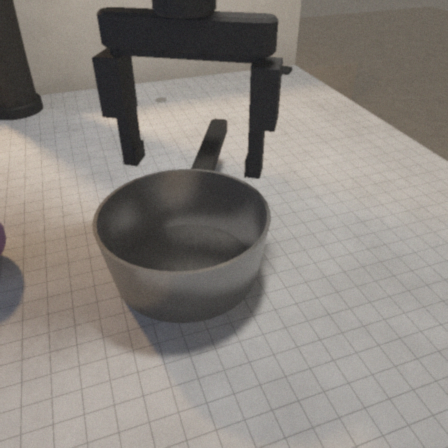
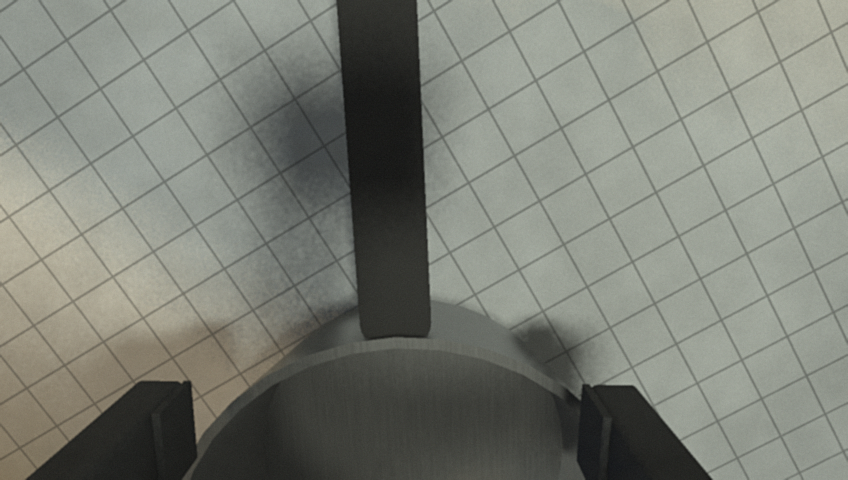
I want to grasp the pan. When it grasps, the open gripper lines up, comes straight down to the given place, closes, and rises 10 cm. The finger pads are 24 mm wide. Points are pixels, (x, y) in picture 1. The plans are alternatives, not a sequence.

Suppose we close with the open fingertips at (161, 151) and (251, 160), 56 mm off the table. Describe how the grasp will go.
It swings in the fingers, since they grip too far from its center of mass.

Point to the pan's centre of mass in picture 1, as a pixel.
(187, 243)

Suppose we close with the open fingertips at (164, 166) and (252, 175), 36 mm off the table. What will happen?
It swings in the fingers, since they grip too far from its center of mass.
